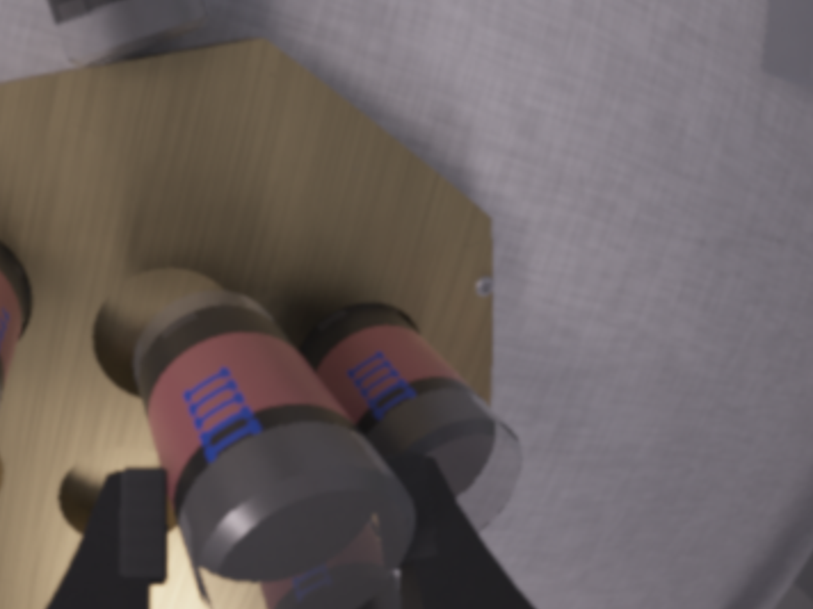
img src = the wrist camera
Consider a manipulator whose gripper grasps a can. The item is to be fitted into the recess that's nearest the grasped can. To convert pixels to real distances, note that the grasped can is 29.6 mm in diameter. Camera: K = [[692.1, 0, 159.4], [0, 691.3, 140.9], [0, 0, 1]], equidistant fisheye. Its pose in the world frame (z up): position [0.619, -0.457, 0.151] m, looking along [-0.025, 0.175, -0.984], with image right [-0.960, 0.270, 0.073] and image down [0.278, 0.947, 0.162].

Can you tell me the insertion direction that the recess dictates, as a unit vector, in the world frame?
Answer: [0.00, 0.00, -1.00]
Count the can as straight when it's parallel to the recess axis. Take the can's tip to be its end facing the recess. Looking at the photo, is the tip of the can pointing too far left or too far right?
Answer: It's pointing too far left.
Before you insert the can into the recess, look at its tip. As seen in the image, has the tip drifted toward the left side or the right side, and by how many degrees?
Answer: The left side, 4.9 degrees
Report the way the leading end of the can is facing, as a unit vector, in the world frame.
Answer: [0.08, -0.03, -1.00]
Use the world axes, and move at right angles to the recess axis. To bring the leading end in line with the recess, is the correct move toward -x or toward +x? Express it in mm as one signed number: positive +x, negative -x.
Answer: 7
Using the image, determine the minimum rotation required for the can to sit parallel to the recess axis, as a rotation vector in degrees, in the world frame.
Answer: [1, 5, 0]
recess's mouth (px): [167, 338]
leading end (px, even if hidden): [206, 354]
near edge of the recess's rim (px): [150, 270]
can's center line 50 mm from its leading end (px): [285, 510]
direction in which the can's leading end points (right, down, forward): [-0.16, -0.16, 0.97]
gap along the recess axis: 11 mm
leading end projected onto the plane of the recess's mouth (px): [198, 330]
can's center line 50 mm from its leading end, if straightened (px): [254, 513]
